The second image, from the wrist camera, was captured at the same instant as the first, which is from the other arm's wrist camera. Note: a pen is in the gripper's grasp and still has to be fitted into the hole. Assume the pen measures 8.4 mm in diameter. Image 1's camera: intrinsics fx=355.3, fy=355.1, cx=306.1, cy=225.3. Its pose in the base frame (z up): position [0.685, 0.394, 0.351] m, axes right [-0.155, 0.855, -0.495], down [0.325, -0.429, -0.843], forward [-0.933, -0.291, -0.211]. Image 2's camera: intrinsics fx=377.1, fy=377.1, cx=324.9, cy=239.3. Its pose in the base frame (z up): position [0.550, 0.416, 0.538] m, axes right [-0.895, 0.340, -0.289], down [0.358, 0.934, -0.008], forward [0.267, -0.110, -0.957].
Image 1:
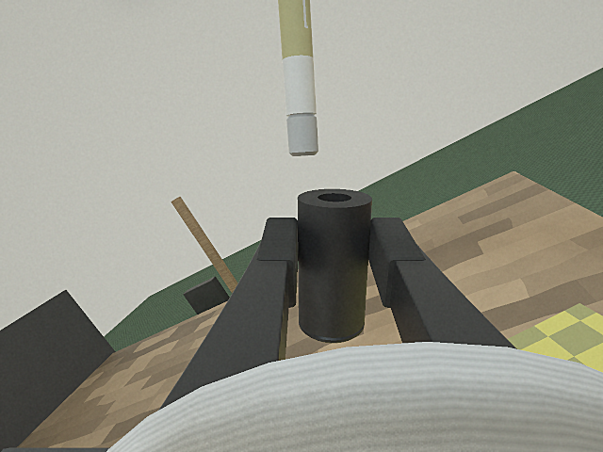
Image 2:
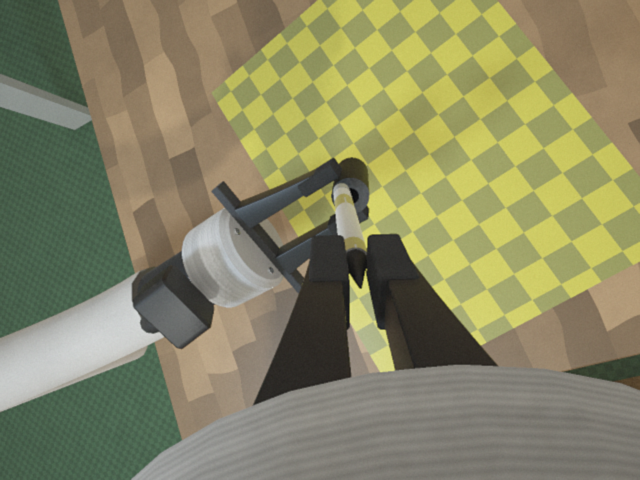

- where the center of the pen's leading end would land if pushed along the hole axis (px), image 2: (342,183)

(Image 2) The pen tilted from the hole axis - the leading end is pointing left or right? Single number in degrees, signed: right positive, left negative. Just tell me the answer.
-4

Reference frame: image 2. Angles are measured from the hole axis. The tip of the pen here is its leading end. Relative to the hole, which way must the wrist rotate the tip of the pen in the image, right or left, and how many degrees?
Right, 4 degrees
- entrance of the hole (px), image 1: (334,197)
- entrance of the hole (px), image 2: (350,196)
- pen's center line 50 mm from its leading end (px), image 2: (346,217)
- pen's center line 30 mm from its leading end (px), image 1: (296,41)
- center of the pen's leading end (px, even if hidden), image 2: (341,190)
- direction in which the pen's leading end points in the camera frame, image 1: [0.06, 0.98, 0.19]

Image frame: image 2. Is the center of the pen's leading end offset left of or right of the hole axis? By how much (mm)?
left, 5.1 mm

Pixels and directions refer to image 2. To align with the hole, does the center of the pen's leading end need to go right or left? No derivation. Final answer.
right
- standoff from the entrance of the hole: 11.9 mm
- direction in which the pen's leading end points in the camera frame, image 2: [0.00, -0.34, 0.94]

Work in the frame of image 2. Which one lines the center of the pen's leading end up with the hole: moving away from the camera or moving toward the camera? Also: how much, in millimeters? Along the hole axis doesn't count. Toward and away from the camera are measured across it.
away, 7.3 mm

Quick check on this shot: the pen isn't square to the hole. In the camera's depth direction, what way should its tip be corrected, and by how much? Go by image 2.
Toward the camera, 8°

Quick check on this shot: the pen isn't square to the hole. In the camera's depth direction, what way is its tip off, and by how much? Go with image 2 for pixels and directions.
Away from the camera, 8°
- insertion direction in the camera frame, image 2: [0.08, -0.46, 0.88]
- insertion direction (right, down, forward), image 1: [0.00, 0.94, 0.33]
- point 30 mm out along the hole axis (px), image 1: (337,86)
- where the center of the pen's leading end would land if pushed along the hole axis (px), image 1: (304,196)
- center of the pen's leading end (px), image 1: (304,155)

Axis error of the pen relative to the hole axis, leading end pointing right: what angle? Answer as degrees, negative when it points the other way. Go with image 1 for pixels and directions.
4

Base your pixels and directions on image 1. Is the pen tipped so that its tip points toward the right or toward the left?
Its tip points toward the right.
